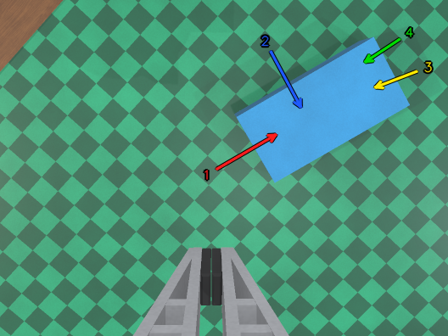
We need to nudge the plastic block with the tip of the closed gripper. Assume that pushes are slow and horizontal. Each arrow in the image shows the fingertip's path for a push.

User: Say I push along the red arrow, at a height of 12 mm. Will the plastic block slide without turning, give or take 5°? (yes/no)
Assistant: yes
